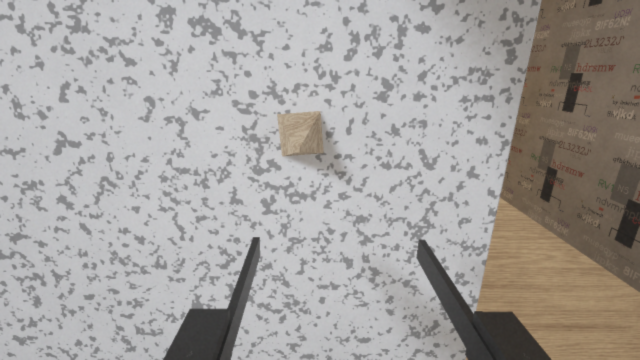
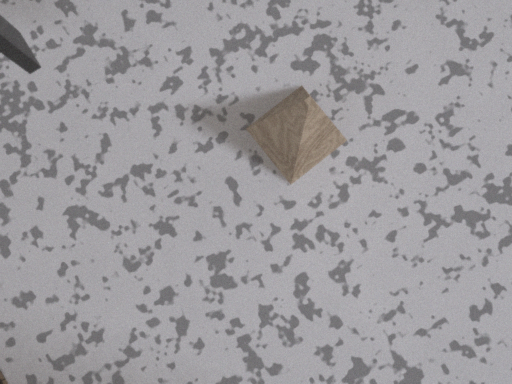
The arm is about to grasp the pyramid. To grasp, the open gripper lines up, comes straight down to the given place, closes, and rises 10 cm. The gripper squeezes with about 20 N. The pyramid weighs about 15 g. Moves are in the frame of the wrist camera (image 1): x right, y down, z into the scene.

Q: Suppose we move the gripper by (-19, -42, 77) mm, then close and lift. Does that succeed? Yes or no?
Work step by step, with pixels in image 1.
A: Open fingertips: (254, 169) and (362, 171)
Their height above the table: 27 mm
Way in: clear.
Between the pads: nothing. They close 7 mm to the side of it.
Answer: No
